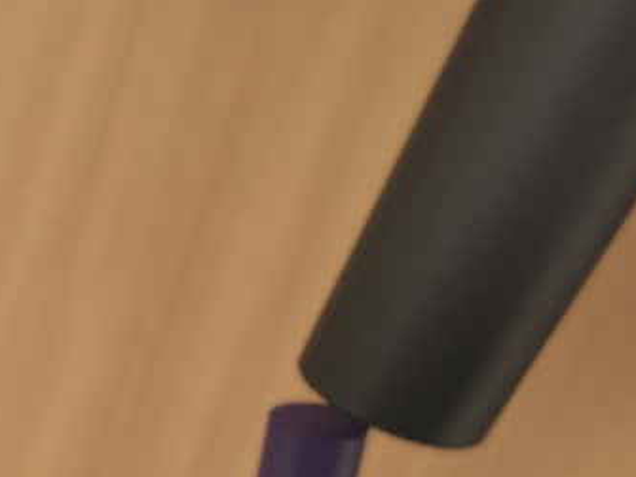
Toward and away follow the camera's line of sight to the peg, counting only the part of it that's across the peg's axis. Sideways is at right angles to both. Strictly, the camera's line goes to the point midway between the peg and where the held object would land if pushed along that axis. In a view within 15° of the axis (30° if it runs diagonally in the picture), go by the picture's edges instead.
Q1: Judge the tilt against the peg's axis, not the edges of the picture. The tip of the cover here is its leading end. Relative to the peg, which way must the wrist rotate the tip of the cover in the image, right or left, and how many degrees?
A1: Right, 14.4 degrees
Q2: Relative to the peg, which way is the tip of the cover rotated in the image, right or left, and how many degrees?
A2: Left, 14.4 degrees
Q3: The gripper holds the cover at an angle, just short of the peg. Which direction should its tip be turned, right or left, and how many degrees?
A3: Right, 14.4 degrees
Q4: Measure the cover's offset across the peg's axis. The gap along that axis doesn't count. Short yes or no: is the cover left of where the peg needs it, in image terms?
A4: No
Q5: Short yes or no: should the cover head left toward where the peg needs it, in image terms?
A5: Yes
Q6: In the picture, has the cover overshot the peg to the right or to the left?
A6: It has overshot to the right.
